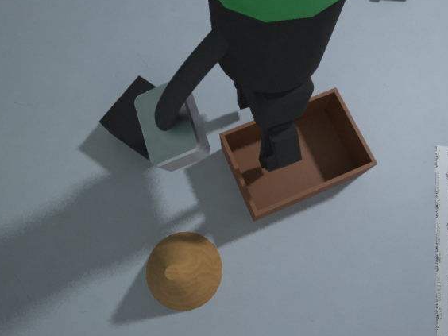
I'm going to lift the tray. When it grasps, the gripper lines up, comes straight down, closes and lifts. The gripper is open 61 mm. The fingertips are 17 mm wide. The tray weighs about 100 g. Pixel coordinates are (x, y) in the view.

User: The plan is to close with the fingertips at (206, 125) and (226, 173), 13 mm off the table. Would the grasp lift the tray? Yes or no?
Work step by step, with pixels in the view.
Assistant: Way in: a finger hits the tray at (232, 162).
Answer: No
